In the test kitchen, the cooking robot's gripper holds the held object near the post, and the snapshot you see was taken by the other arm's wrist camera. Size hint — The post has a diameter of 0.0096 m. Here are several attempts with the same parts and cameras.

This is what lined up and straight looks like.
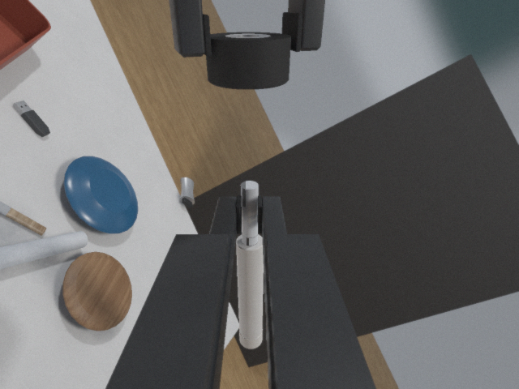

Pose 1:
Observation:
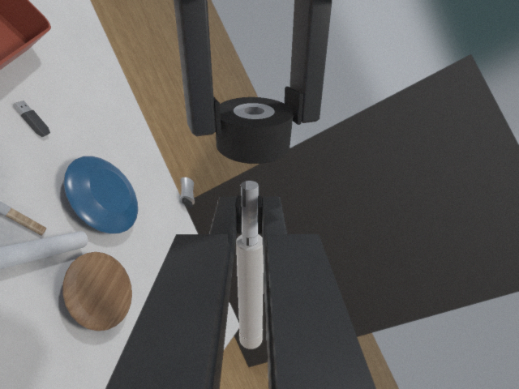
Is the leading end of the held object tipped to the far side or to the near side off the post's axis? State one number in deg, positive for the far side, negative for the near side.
5
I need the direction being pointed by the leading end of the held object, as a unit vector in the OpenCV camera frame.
[-0.03, 0.81, 0.58]

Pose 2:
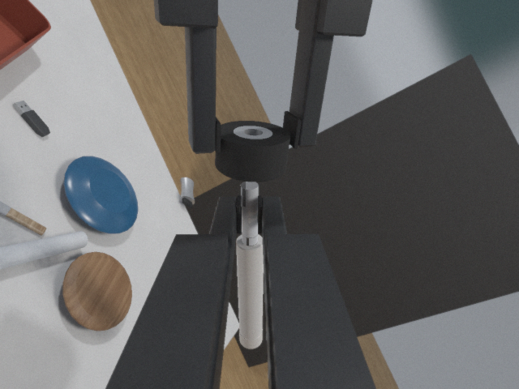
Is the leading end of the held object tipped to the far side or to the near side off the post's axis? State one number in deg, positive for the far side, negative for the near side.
-2
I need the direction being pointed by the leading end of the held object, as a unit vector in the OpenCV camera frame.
[-0.07, 0.87, 0.48]

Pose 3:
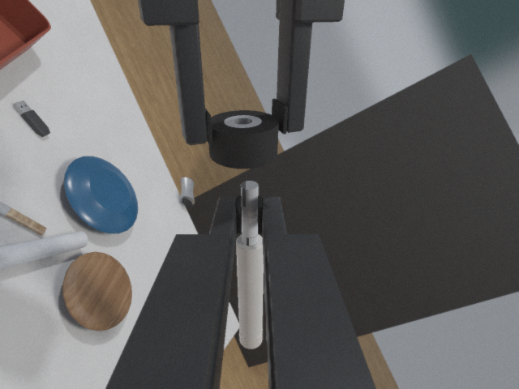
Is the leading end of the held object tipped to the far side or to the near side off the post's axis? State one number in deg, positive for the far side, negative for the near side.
0
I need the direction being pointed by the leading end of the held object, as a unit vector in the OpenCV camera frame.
[0.00, 0.86, 0.51]

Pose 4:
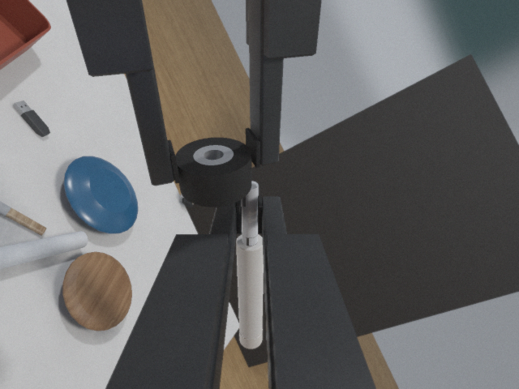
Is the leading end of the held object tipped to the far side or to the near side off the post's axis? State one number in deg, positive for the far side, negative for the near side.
5
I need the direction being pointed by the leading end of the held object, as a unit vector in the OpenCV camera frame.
[0.00, 0.81, 0.58]

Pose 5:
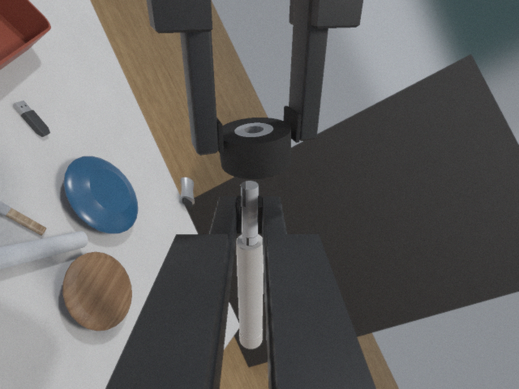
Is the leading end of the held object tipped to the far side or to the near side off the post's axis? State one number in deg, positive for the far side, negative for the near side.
0
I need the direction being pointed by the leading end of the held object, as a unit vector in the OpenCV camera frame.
[0.07, 0.86, 0.51]

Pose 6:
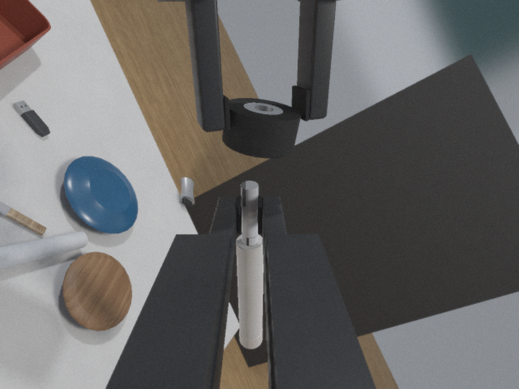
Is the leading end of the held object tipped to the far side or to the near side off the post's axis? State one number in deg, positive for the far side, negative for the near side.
-2
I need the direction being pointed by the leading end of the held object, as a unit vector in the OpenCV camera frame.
[-0.14, 0.87, 0.47]

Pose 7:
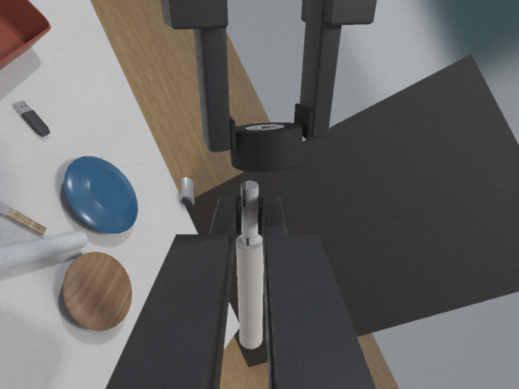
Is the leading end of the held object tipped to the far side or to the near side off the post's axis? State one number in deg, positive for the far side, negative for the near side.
-12
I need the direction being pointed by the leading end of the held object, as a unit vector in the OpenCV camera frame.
[0.06, 0.95, 0.31]
